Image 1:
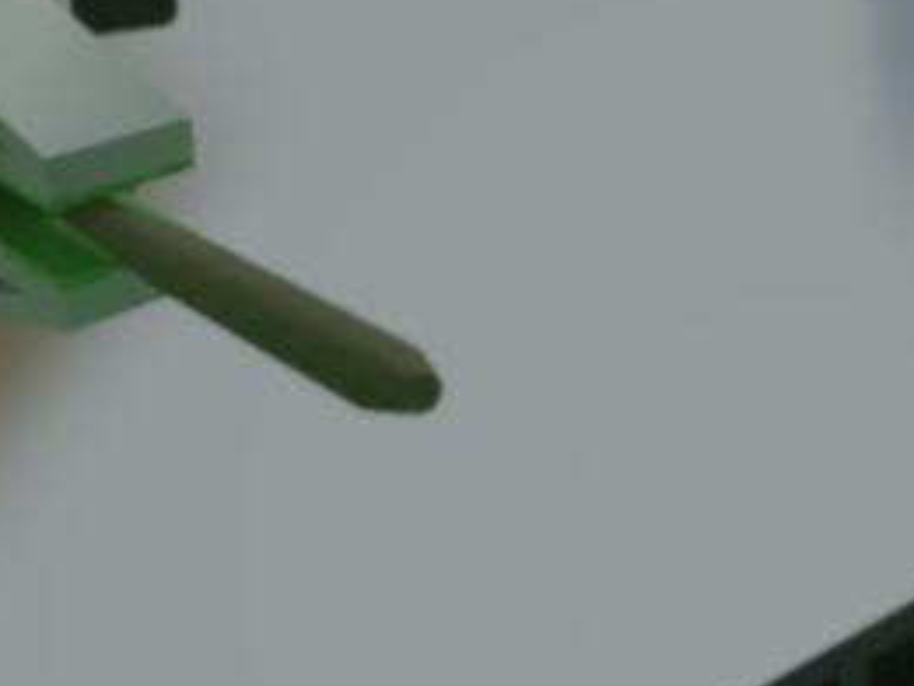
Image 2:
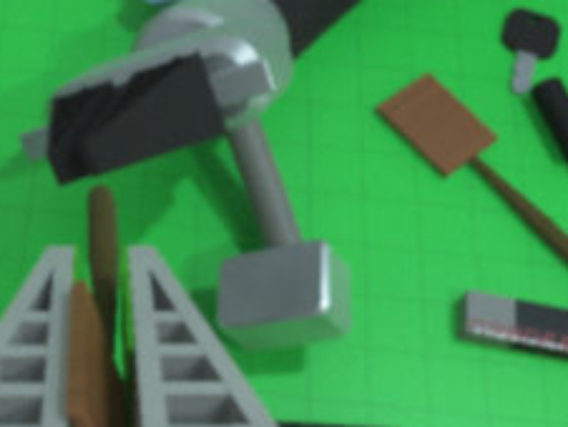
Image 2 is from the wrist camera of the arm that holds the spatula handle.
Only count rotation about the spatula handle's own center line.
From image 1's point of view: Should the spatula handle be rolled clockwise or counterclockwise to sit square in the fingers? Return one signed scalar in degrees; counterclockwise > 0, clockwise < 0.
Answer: 18.1
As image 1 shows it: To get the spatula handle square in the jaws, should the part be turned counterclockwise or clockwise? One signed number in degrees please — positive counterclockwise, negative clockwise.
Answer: 18.1
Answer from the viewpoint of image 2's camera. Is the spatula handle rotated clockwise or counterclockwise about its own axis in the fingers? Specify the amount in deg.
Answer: 18.1 degrees counterclockwise
